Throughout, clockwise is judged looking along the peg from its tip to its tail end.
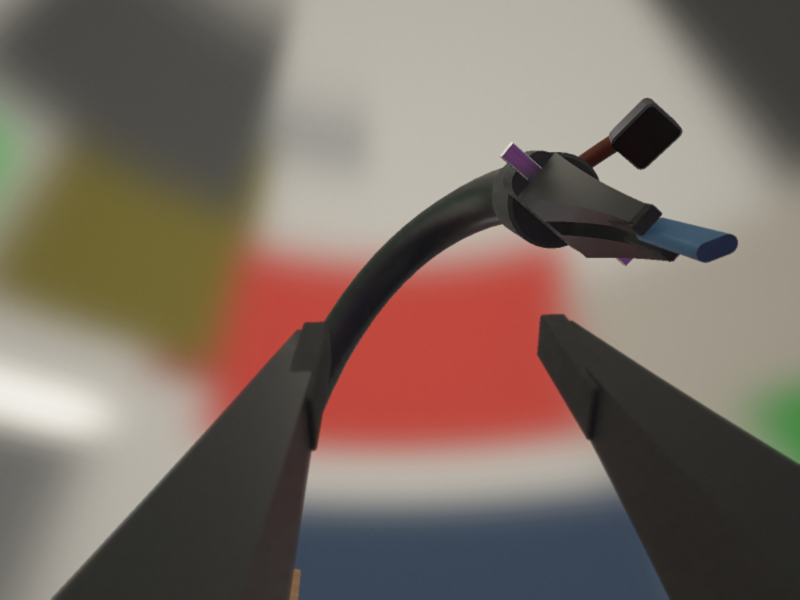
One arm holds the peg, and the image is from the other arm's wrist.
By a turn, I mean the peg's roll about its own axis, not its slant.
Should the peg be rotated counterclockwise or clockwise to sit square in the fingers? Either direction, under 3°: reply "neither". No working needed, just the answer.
counterclockwise
